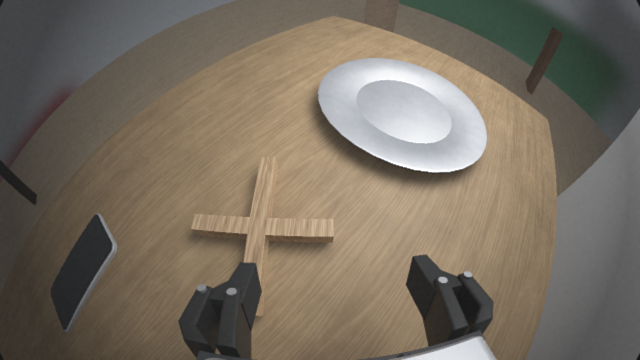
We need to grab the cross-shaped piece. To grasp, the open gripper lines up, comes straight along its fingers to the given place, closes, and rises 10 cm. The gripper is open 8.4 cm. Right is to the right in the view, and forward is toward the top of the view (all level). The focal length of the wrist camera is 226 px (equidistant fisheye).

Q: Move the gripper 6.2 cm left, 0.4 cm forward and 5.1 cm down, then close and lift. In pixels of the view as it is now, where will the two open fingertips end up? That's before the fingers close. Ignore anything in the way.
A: [202, 275] and [303, 281]

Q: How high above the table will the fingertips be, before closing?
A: 1.6 cm

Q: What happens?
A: It's held firmly, and lifts cleanly.
